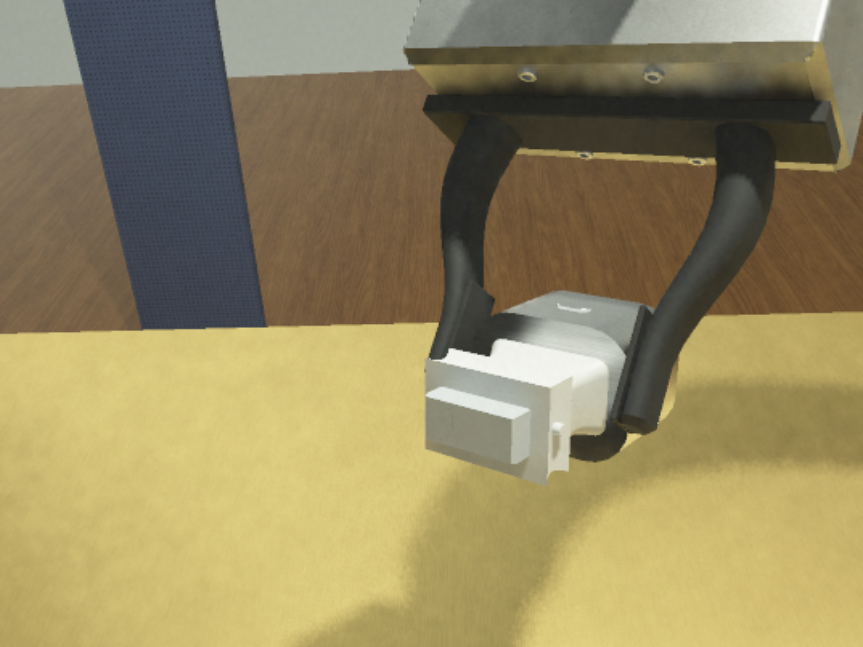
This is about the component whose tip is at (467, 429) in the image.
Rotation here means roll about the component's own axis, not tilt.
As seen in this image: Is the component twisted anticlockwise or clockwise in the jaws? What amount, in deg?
0 degrees

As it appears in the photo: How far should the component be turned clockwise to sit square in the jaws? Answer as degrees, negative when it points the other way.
0

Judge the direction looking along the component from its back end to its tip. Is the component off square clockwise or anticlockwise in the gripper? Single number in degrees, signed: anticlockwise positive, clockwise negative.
0
